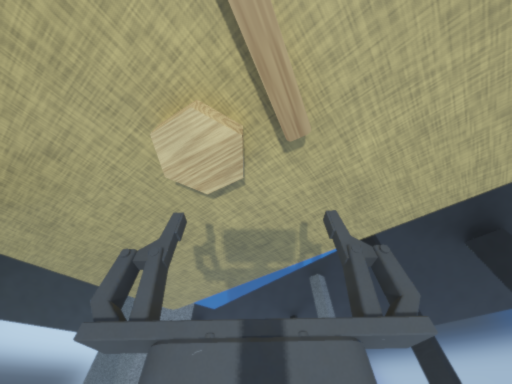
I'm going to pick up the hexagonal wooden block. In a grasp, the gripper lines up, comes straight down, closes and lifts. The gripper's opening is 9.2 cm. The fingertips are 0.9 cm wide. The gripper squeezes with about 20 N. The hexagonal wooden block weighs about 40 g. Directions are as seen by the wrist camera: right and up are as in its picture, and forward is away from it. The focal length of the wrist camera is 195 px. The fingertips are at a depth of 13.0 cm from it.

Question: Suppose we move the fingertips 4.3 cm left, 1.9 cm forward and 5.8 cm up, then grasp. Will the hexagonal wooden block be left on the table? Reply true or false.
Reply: false

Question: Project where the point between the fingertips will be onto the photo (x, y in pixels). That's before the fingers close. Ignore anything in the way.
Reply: [199, 137]
